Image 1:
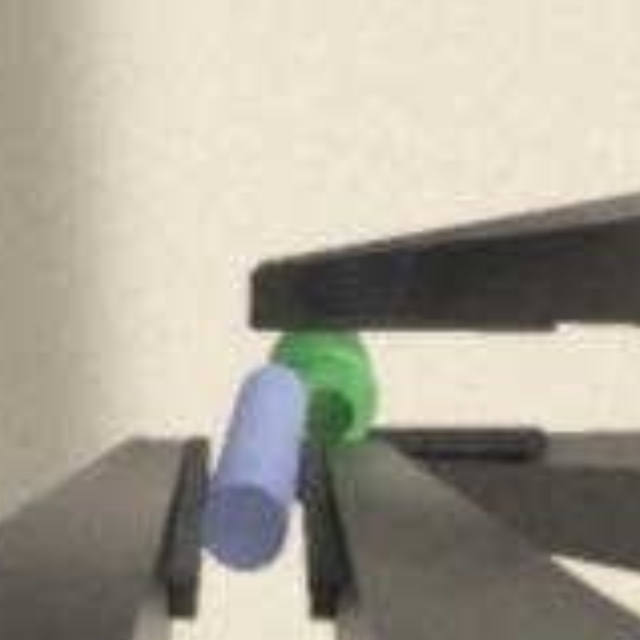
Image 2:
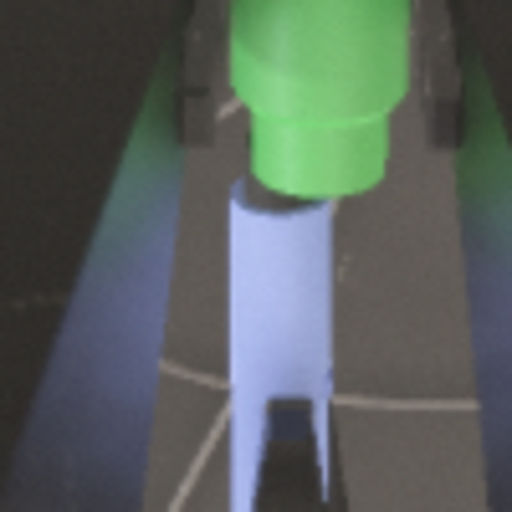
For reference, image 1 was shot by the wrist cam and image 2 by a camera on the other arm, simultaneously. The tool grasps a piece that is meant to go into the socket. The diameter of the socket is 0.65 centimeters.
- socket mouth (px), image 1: [325, 415]
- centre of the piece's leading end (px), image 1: [274, 388]
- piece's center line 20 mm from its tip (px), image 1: [263, 439]
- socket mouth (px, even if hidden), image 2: [319, 168]
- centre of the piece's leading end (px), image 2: [280, 139]
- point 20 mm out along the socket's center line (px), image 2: [317, 390]
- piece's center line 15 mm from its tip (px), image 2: [280, 297]
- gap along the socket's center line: 0.3 mm
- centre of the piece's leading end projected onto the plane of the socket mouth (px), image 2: [280, 136]
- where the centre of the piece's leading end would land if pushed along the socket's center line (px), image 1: [274, 388]
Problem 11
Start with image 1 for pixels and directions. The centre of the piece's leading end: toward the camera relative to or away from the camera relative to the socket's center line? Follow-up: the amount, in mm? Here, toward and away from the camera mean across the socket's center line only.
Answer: toward, 3.8 mm
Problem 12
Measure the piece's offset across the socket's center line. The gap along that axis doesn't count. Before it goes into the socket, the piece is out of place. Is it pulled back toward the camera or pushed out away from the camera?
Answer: Pulled back
